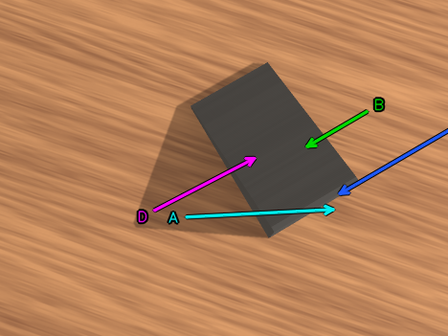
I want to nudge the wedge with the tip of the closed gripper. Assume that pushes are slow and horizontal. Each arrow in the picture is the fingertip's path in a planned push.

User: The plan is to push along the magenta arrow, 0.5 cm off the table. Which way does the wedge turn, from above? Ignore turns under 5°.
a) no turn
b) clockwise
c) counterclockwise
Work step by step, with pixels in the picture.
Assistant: The push goes from (154, 210) to (254, 158).
In the picture, it goes mostly right.
The center of mass is at (280, 162).
The push's line passes above the center of mass.
Pushing right, above the center of mass, turns it clockwise.
Answer: b
